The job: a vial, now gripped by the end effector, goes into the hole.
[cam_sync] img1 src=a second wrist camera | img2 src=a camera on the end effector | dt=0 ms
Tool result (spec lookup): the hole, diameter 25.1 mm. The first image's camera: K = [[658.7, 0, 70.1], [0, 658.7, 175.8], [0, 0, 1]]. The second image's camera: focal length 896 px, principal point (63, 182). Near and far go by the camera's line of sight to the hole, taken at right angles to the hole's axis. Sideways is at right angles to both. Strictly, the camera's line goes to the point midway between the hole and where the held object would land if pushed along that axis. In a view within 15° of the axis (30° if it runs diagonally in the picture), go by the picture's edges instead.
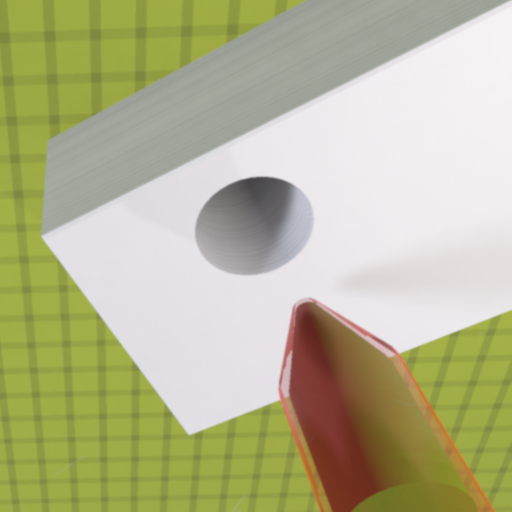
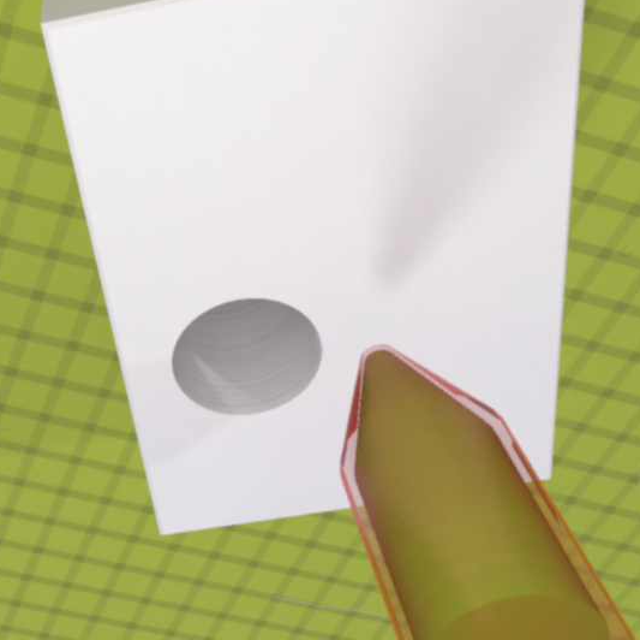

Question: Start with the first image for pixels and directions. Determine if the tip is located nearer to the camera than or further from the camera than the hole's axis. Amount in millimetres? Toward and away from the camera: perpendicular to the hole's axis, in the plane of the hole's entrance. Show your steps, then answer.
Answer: The first image: tip at (305, 308), hole at (254, 228)
The second image: tip at (378, 358), hole at (246, 359)
Let g be the gap along the axis, d the offset away from the first image's camera, and s the offset to the right in the first image
s ≈ 2.8 mm
In the first image it looks 19.8 mm out along the axis: 0.59 g + 0.8 d - 0.01 s = 19.8
In the second image it looks 19.8 mm across the axis (right is positive): 0.99 d + 0.15 s = 19.8
Solving: g = 7.1 mm, d = 19.6 mm
=> 19.6 mm further
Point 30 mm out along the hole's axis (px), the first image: (296, 324)
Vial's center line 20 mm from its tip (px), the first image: (339, 378)
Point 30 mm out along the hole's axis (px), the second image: (285, 502)
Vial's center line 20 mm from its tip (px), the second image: (422, 454)
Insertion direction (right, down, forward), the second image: [0.00, -0.48, 0.88]
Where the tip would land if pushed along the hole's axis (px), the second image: (365, 331)
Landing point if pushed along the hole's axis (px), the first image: (296, 288)
